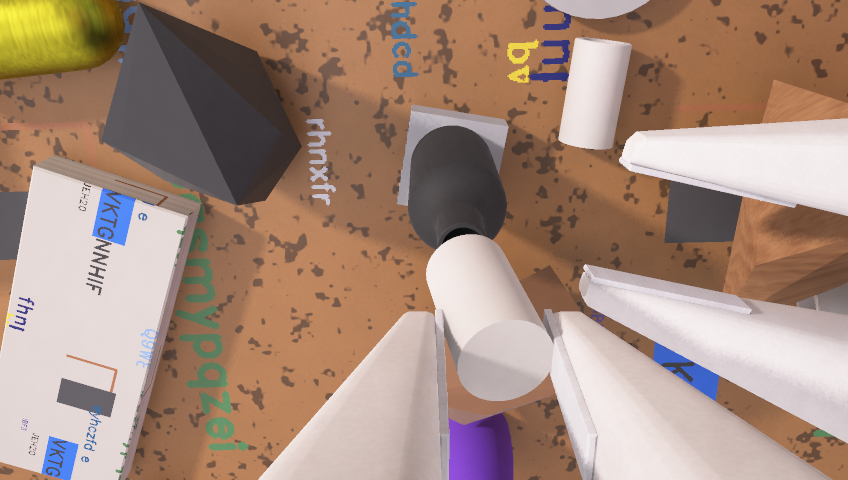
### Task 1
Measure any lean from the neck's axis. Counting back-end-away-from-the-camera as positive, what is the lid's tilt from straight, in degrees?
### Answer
9 degrees
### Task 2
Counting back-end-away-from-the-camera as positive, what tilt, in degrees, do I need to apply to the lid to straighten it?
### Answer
-9 degrees
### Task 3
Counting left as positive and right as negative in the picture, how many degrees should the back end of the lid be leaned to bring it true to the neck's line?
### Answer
8°
